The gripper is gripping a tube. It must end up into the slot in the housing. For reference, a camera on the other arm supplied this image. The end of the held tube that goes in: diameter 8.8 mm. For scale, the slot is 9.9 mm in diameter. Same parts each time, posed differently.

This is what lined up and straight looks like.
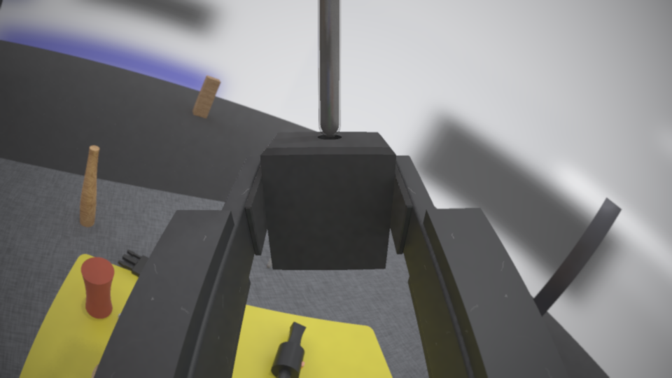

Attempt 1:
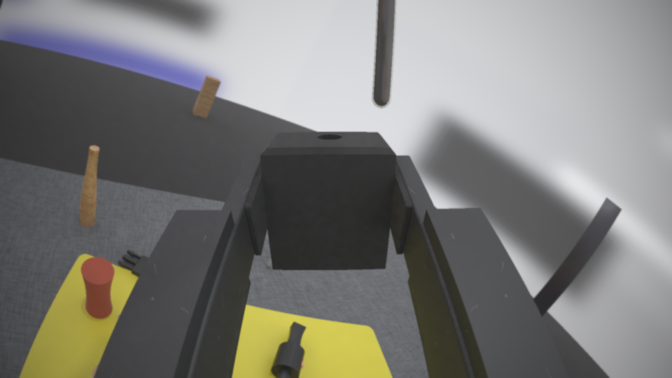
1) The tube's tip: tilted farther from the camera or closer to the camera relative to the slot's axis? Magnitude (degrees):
Farther, 1°

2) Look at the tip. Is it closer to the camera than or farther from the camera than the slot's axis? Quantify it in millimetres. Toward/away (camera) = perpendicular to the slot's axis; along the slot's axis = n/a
Farther, 21 mm

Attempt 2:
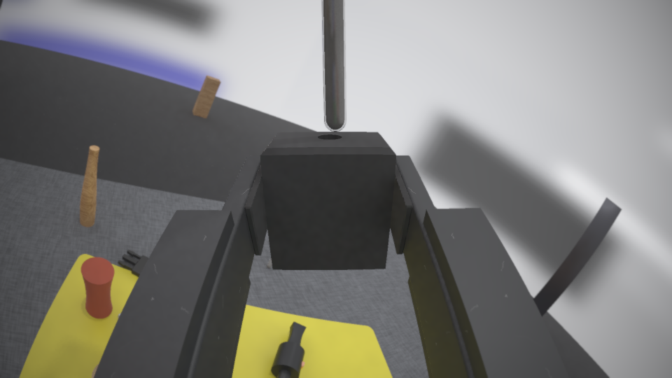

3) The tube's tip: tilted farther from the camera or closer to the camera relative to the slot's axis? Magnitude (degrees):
0°

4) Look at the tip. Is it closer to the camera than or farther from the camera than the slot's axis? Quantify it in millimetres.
0 mm

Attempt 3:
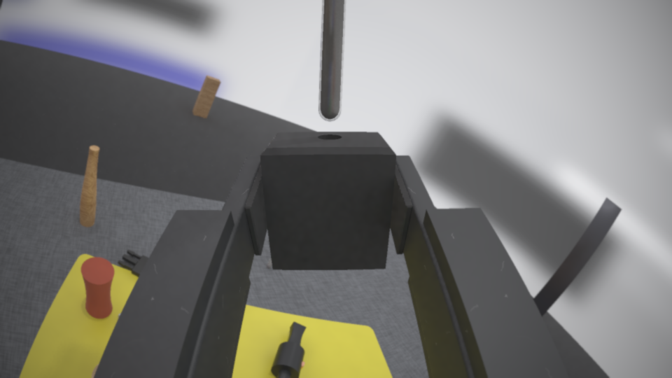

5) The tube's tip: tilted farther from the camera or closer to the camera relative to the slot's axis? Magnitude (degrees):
Farther, 1°

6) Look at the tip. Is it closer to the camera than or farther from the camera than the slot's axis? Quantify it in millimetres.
Closer, 2 mm

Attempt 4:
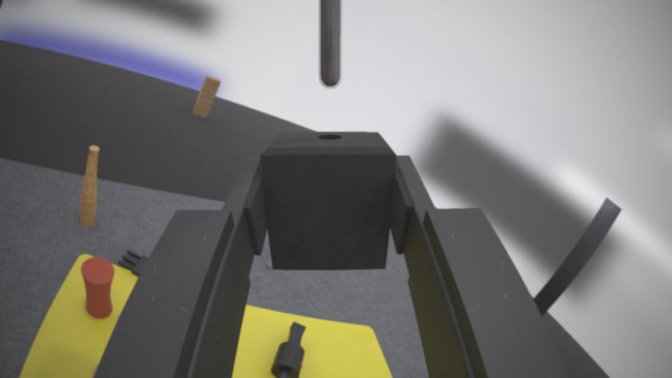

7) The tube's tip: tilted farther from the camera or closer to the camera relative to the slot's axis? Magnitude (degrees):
0°

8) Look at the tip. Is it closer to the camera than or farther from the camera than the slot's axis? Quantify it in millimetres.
0 mm

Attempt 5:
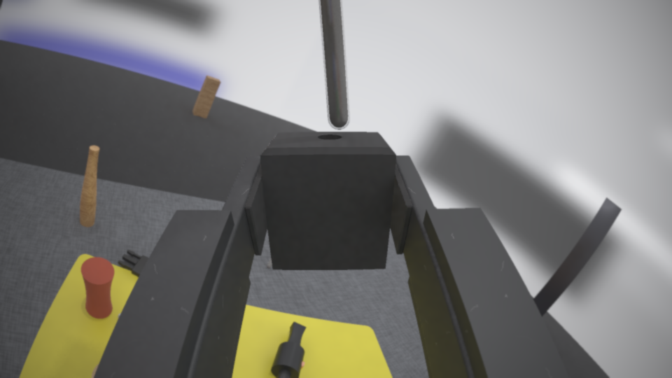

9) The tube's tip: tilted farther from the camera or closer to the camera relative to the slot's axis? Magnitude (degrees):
Farther, 2°

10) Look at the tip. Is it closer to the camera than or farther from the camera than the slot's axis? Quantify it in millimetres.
Farther, 1 mm

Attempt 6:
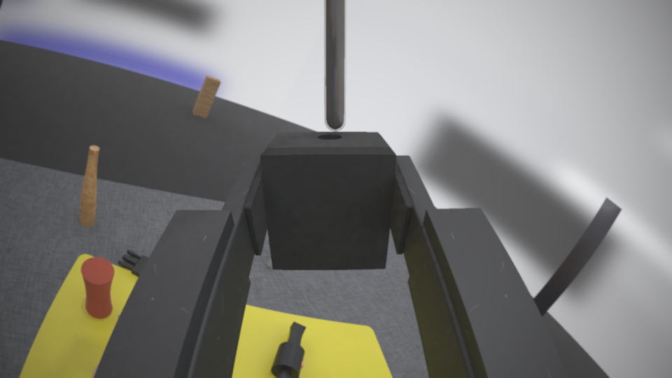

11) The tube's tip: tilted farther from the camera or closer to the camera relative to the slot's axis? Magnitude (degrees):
0°

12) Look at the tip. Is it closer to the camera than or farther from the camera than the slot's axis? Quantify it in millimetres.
Farther, 6 mm

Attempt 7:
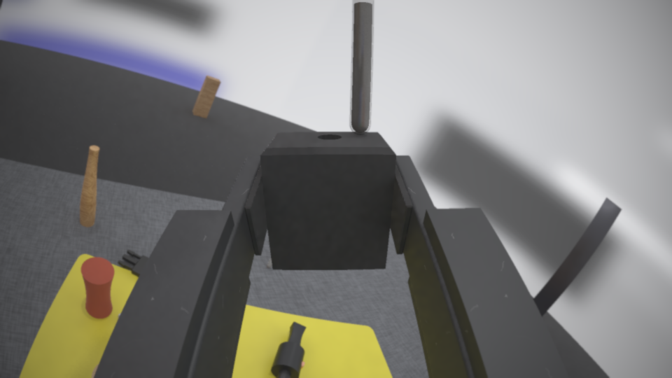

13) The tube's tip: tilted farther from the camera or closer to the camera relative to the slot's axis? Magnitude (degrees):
Closer, 4°

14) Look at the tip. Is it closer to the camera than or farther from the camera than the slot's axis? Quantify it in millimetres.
Farther, 4 mm
